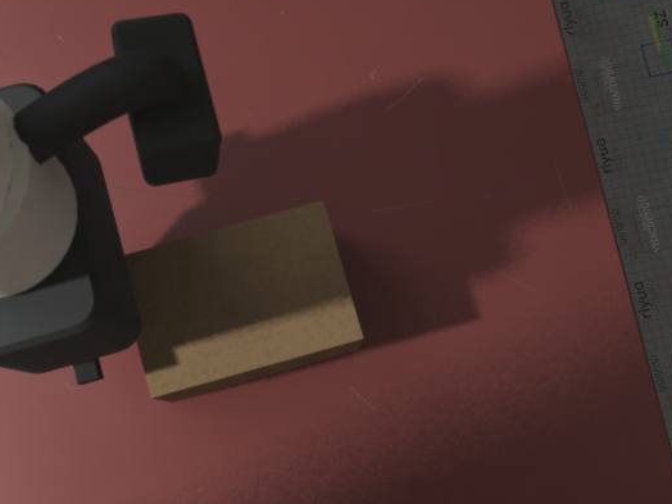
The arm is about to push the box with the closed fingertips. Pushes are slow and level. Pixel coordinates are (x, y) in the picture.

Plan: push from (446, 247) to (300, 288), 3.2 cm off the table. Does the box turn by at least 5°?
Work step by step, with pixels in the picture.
In the picture, it goes mostly left.
The center of mass is at (243, 306). Projected to the push's height, it's at (241, 302).
The push's line passes through the center of mass.
Pushing left, through the center of mass, slides it with almost no turn.
Answer: No
